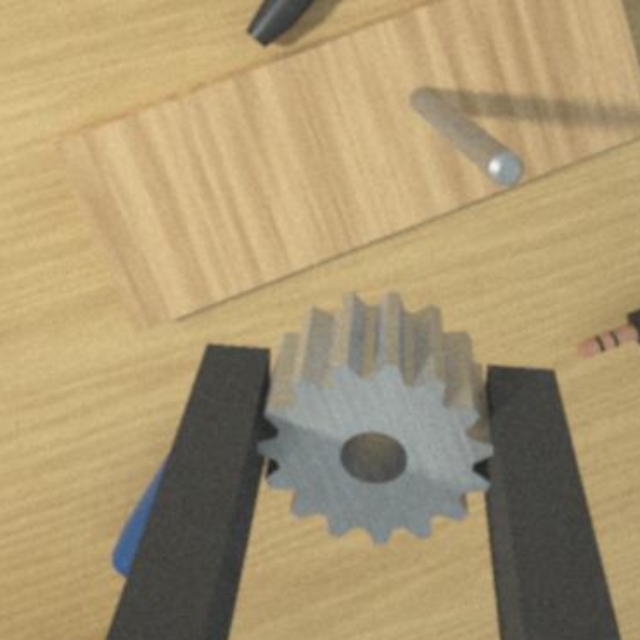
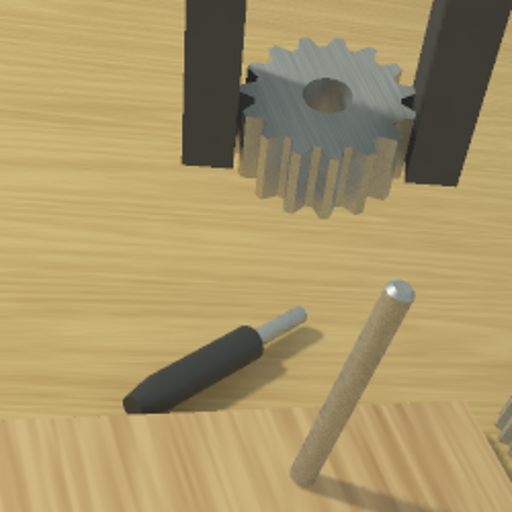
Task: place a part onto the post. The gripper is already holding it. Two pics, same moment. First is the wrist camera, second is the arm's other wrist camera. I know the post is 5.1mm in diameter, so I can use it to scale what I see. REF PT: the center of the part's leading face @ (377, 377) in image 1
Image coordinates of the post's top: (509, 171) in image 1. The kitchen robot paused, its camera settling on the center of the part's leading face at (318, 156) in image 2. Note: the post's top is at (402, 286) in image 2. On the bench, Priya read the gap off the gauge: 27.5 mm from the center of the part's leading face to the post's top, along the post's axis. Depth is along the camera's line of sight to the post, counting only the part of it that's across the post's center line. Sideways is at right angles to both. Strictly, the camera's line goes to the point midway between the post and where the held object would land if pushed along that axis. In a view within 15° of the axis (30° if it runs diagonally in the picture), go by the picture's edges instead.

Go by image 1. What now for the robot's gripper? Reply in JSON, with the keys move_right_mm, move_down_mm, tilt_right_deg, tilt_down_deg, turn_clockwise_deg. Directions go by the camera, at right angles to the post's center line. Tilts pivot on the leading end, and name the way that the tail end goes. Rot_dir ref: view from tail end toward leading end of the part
{"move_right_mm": 24.2, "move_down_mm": -13.0, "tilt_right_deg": 13, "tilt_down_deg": -11, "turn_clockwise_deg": 0}
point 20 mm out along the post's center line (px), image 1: (571, 222)
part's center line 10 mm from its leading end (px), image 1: (373, 454)
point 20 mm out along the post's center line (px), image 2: (455, 187)
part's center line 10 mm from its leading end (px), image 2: (327, 98)
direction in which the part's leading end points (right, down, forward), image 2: [-0.01, 0.57, 0.82]
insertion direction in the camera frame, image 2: [-0.25, 0.68, 0.69]
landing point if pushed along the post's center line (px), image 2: (255, 306)
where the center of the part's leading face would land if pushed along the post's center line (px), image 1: (338, 268)
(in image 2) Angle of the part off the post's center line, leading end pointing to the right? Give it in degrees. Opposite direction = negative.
9
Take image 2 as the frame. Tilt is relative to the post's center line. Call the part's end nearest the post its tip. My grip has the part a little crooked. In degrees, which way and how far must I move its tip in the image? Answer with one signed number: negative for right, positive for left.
9°
